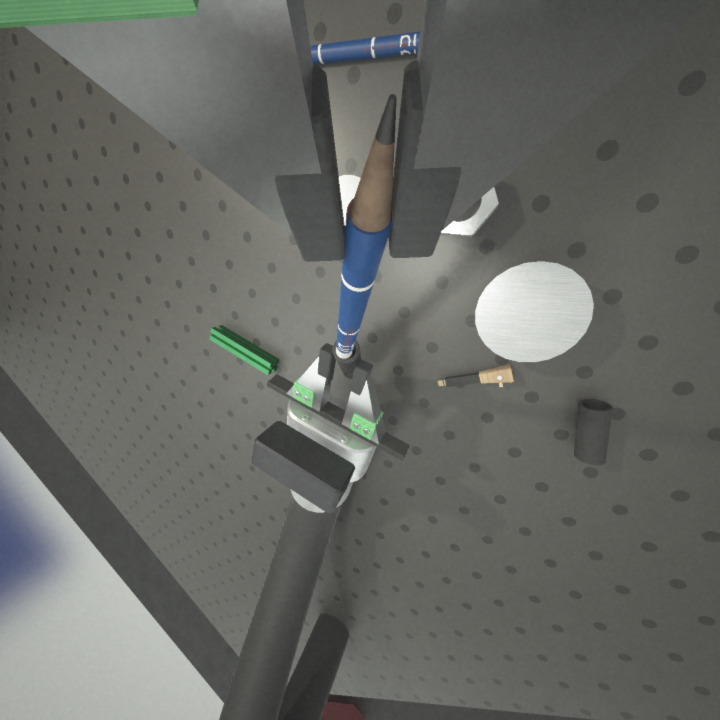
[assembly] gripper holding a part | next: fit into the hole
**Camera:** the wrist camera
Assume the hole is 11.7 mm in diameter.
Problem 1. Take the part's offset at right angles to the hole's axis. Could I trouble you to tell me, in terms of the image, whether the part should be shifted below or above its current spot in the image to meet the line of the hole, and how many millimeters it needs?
Above, 2.4 mm
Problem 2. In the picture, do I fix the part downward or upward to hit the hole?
Fix it upward in the picture.
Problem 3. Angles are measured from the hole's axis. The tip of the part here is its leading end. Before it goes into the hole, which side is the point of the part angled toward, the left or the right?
It's angled toward the left.
